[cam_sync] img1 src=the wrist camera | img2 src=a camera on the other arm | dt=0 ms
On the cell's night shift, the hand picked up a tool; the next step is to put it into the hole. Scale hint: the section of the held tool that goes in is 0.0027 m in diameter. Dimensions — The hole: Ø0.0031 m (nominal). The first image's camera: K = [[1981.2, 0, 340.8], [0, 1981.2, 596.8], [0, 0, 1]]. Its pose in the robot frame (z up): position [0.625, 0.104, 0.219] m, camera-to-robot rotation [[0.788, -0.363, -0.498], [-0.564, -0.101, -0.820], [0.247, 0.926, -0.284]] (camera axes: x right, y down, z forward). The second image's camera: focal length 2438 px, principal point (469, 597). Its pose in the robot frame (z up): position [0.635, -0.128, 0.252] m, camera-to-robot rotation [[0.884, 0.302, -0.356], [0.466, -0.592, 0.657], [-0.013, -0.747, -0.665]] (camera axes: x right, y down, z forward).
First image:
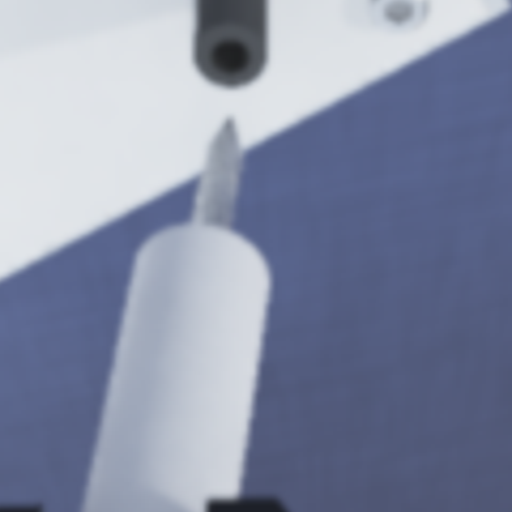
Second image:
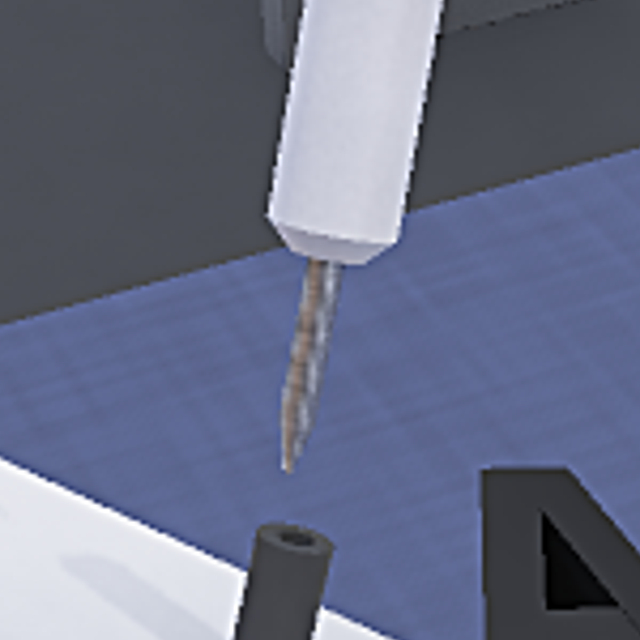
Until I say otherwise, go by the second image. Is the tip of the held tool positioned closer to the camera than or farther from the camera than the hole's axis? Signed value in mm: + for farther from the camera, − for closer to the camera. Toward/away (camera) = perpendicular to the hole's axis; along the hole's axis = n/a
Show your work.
The second image: tip at (288, 474), hole at (295, 538)
The first image: tip at (230, 116), hole at (230, 57)
Let g be the gap along the axis, d the offset away from the second image's camera, and s the offset to the right in the second image
s ≈ -1.6 mm
In the second image it looks 4.5 mm out along the axis: 0.95 g + 0.32 d = 4.5
In the first image it looks 0.2 mm across the axis (right is positive): -0.93 d + 0.38 s = 0.2
Solving: g = 5.0 mm, d = -0.9 mm
Final answer: -0.9
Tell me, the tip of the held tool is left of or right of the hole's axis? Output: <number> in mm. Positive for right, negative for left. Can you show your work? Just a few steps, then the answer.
Tip at (288, 474), hole at (295, 538)
Gap along the axis ≈ 5.0 mm
Pushed straight in, it lands at (273, 537)
Its miss has a component of 21.8 px left
Scale that way ≈ 13.49 px/mm
Offset = 21.8 / 13.49 = 1.6 mm
Final answer: -1.6
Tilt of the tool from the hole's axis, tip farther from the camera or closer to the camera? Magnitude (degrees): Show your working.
If it were straight, the tool would be seen about 73° from end-on
It's seen about 77° from end-on
Its back end leans 77 - 73 = 4° farther from the camera, so its tip points closer to the camera
Final answer: closer, 4°
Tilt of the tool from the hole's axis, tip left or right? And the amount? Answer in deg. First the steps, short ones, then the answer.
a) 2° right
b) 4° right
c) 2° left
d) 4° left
Tip at (288, 474)
30 mm back along its center line: (362, 64)
If it were straight, that would be at (379, 71)
The difference has a component of 18.8 px left
At about 14.36 px/mm, that's 18.8 / 14.36 = 1.3 mm
Its back end leans asin(1.3 / 30) = 2° that way, so its tip points right
Final answer: a
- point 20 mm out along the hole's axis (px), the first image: (224, 225)
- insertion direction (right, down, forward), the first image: [-0.02, -0.77, 0.64]
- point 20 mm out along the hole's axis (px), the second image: (355, 281)
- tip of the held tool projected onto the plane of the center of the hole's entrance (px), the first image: (232, 77)
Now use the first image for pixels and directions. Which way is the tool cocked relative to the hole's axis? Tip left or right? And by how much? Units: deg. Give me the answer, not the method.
right, 5°
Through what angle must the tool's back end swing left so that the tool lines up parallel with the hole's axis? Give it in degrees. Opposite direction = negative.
-5
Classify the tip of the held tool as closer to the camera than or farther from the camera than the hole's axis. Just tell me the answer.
farther
